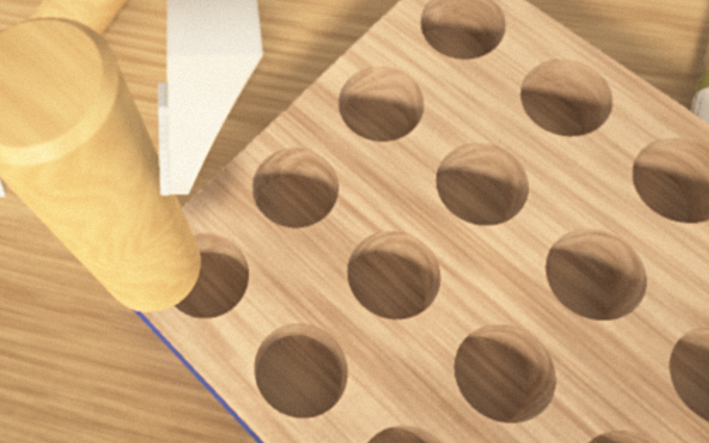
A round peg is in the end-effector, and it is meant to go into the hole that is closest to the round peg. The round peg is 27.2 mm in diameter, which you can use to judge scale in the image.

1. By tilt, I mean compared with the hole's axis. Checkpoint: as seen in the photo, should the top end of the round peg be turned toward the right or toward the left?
right

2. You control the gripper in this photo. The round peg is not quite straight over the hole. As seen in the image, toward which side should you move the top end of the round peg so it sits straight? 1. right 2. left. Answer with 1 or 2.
1

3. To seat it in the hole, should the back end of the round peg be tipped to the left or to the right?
right

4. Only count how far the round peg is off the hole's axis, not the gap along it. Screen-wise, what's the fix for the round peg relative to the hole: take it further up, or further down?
Take it further up on the screen.

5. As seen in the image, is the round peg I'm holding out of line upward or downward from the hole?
downward

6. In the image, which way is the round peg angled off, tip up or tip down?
Tip down

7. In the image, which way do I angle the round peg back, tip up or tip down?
Tip up

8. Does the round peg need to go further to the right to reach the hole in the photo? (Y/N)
Y

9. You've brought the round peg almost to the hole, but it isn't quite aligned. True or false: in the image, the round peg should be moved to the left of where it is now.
False

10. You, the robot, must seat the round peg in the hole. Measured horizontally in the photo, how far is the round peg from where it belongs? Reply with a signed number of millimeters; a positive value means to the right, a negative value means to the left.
-11.7 mm
